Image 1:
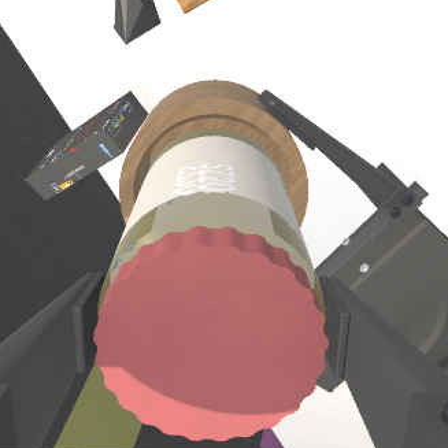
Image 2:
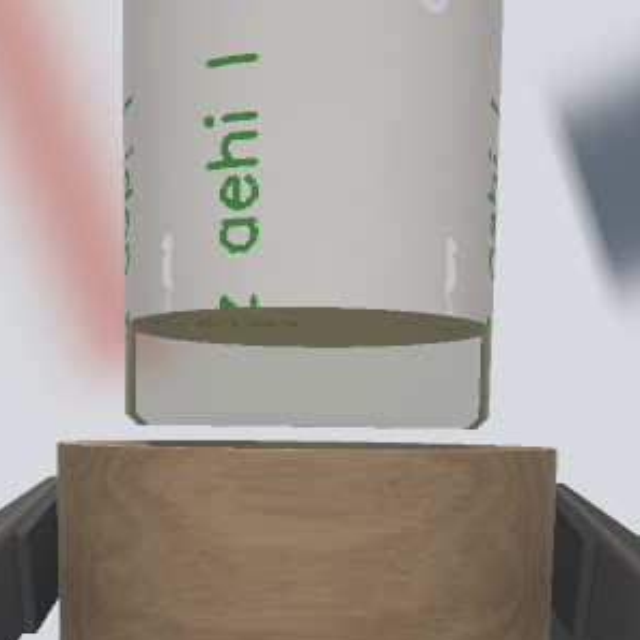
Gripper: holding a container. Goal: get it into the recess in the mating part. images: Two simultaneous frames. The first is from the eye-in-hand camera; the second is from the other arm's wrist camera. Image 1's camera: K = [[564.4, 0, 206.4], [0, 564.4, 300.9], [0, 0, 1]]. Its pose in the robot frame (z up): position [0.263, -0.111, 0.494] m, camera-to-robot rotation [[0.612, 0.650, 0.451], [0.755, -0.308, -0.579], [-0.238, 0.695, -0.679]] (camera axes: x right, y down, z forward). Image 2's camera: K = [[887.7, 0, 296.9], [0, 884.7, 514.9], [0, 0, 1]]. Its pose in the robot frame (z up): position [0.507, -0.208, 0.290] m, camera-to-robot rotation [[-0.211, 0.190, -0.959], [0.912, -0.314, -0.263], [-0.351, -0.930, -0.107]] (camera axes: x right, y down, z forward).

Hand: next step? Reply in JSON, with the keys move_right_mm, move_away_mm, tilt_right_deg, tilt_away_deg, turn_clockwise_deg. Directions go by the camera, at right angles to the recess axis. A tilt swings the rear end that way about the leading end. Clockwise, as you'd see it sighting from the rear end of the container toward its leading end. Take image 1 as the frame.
{"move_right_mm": 0.0, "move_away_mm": 0.0, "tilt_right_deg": 0, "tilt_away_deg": 0, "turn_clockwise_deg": 0}
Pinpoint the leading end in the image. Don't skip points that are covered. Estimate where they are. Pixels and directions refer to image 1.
x=213, y=199
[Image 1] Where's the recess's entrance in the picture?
x=213, y=197
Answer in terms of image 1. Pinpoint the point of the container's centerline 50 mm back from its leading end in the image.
x=212, y=241
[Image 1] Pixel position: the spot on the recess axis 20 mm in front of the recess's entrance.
x=213, y=212
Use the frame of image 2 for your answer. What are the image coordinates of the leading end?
x=306, y=426
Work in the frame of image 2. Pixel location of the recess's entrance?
x=306, y=444
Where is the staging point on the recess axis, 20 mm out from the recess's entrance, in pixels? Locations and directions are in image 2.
x=308, y=332
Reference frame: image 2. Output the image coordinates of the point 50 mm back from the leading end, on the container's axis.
x=310, y=139
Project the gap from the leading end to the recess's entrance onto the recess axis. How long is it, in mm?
3.2 mm
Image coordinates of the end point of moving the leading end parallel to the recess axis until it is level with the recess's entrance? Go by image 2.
x=306, y=444
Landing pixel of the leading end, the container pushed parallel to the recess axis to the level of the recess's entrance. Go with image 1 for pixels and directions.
x=213, y=197
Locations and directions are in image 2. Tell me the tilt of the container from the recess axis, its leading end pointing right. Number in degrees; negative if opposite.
0.0
